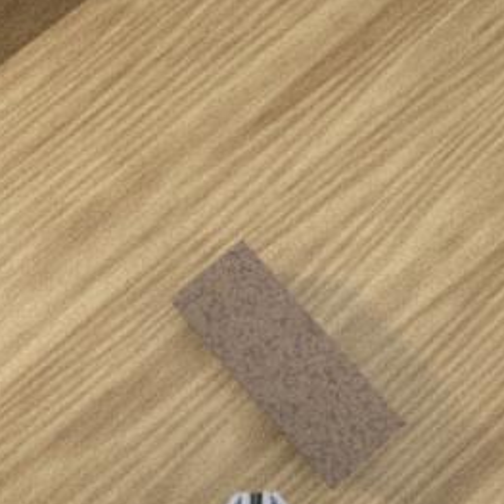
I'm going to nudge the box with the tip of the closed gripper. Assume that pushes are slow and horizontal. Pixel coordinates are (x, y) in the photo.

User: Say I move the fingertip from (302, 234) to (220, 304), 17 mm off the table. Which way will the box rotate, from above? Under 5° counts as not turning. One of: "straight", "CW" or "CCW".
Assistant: CCW
